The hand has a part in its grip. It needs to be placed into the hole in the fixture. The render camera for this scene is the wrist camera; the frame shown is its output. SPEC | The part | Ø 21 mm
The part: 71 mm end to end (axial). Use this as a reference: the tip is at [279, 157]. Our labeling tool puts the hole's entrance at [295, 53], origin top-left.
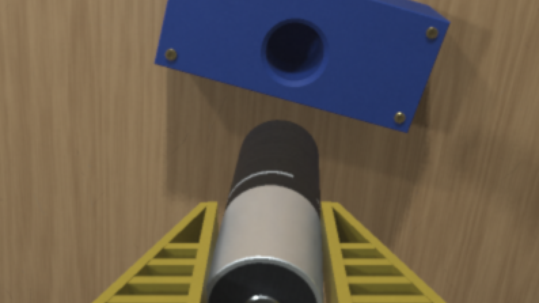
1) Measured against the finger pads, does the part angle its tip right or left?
Right
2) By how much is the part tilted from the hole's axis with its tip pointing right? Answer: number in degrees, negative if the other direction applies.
3
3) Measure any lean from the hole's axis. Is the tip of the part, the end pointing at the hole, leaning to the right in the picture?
Yes
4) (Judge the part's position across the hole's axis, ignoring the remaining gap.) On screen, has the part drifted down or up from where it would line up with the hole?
Down
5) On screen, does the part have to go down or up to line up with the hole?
Up
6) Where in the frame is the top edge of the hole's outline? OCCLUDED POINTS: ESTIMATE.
[295, 23]
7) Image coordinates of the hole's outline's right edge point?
[324, 53]
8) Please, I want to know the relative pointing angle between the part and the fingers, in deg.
3
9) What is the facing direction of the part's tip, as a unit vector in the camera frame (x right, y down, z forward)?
[0.05, -0.43, 0.90]
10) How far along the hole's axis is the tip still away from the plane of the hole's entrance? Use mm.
Can't tell exactly when looking along the axis: about 70 to 97 mm. A look from the side would settle it.
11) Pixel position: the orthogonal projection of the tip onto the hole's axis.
[306, 127]
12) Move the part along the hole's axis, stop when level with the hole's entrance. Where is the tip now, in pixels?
[276, 75]
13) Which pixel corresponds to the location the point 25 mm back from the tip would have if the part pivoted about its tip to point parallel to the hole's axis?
[280, 196]
